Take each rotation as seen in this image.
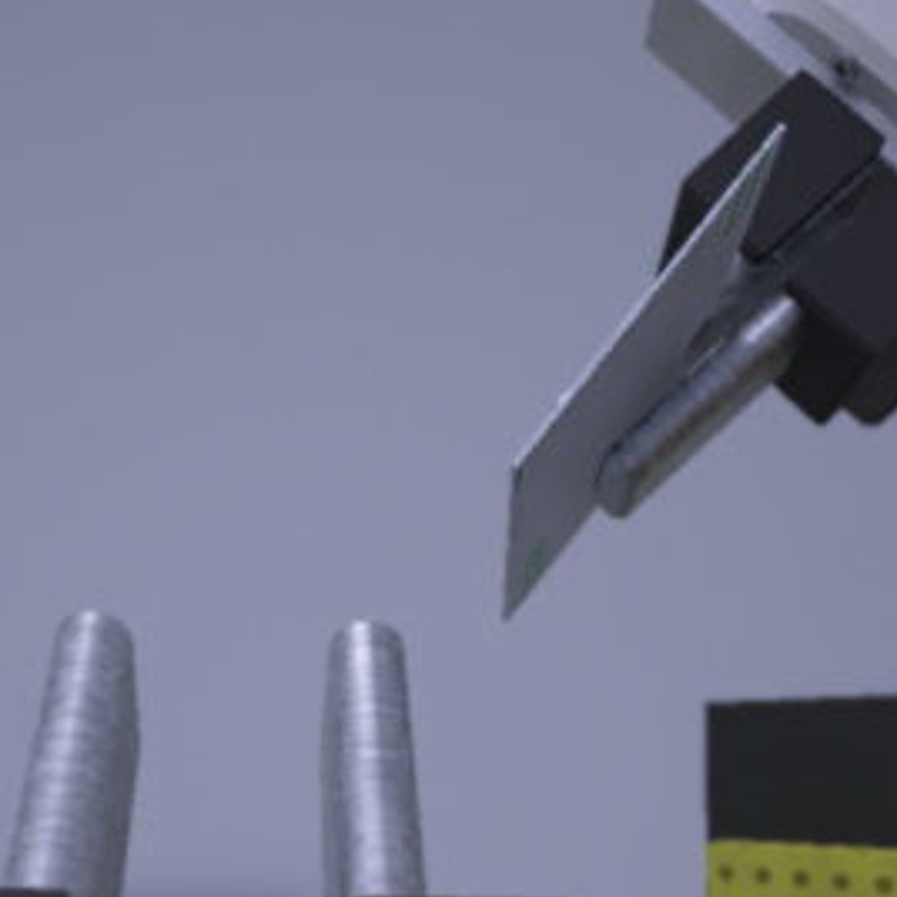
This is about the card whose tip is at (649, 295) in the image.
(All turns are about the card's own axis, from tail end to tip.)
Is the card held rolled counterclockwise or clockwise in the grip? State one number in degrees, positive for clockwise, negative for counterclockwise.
-9
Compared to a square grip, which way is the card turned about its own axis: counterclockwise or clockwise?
Counterclockwise
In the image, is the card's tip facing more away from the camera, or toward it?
Toward
